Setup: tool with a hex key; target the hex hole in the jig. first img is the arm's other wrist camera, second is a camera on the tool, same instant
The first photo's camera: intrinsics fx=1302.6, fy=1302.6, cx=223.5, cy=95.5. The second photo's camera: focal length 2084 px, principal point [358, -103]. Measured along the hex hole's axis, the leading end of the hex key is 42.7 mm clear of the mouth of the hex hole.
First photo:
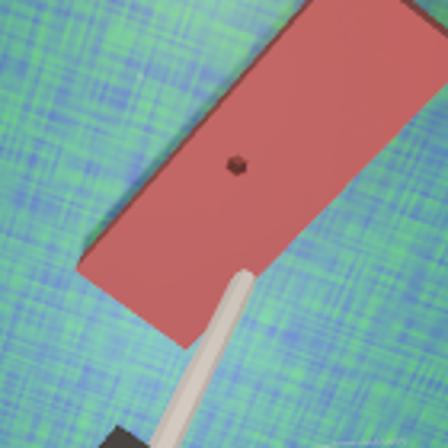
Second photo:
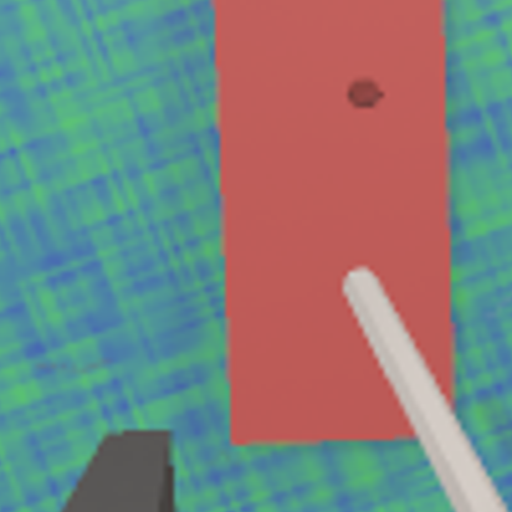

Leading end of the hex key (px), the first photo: [245, 279]
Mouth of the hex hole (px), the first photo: [237, 166]
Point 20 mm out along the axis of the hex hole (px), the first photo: [223, 225]
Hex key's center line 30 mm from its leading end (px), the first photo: [188, 395]
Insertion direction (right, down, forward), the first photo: [0.11, -0.40, 0.91]
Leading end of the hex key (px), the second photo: [360, 283]
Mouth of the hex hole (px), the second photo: [364, 94]
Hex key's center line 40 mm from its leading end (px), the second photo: [454, 461]
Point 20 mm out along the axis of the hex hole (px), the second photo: [367, 140]
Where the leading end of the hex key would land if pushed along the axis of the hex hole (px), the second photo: [355, 160]
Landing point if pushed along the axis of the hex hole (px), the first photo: [270, 140]
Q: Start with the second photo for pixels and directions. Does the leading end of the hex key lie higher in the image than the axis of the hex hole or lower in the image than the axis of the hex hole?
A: Lower
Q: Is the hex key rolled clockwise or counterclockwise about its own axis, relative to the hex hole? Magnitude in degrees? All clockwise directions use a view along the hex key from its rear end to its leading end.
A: Hard to tell from this view: somewhere between 0° and 42° counterclockwise. A closer look or another angle would help.
